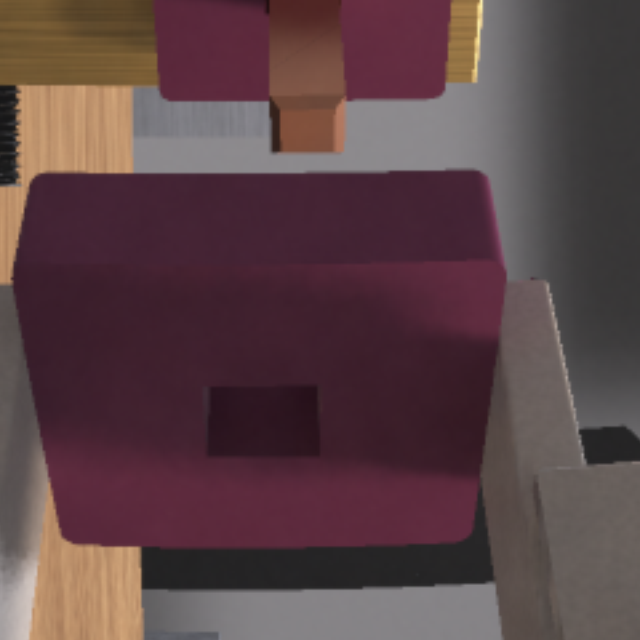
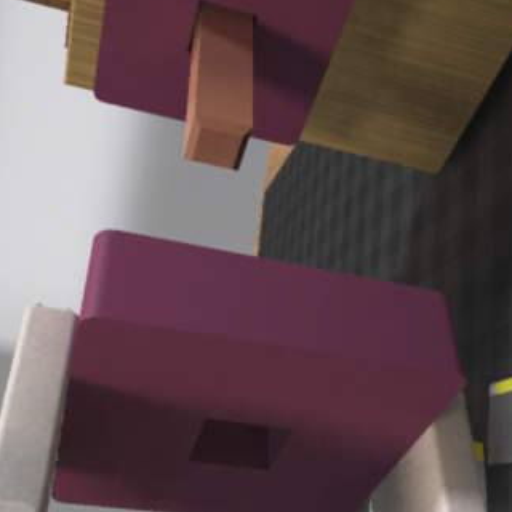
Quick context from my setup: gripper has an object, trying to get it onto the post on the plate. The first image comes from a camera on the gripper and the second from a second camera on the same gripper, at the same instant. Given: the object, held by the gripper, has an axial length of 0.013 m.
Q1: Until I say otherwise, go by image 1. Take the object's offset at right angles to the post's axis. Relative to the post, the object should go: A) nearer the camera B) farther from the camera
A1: B

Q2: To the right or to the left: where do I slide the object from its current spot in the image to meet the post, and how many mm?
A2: To the right, 6 mm

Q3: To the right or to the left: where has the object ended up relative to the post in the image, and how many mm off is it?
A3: To the left, 6 mm

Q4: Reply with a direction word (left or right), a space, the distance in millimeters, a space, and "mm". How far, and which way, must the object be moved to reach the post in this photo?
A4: right 6 mm
